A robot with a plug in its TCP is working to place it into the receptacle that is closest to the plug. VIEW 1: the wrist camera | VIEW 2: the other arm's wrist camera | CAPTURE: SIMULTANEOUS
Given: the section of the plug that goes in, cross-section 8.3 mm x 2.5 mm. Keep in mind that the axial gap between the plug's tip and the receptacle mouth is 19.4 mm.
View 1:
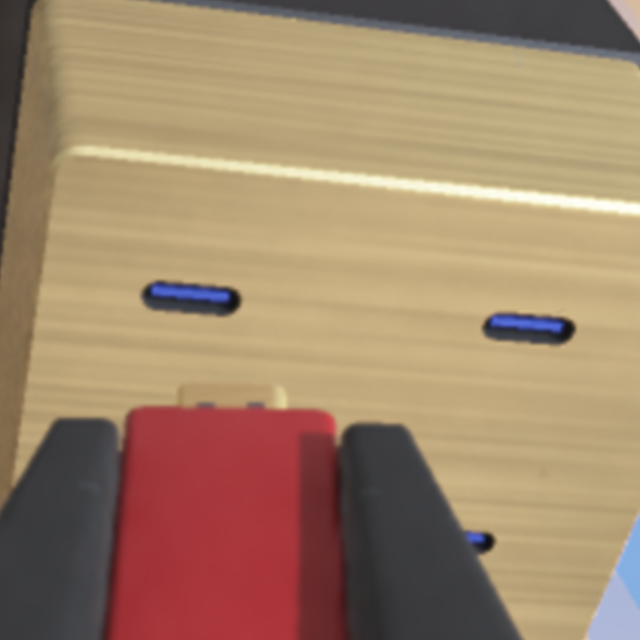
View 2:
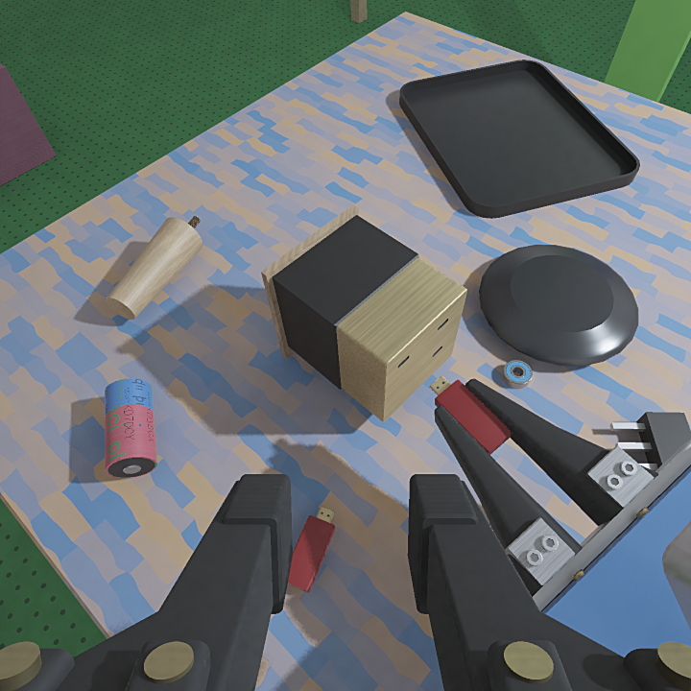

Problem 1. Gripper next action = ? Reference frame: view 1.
Tilt the plug's tail end 8° to the right and 2° away from the viewer, pivoting on its leading end. Turn it 10° clockwise, as seen from its tail end. Move the plug 1.4 mm to the left and 3.5 mm away from the viewer. Then push it straight in.
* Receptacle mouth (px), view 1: (191, 298)
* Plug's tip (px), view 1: (230, 394)
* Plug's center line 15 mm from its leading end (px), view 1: (228, 520)
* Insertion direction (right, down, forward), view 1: [-0.12, -0.63, 0.77]
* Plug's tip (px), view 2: (435, 381)
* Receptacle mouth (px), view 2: (403, 361)
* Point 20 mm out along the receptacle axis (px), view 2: (435, 386)
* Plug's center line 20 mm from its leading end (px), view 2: (466, 411)
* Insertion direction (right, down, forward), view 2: [-0.72, -0.57, 0.40]
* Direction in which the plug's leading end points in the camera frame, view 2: [-0.61, -0.66, 0.44]
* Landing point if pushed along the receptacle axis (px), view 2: (404, 357)
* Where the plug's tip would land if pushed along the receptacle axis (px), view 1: (199, 260)
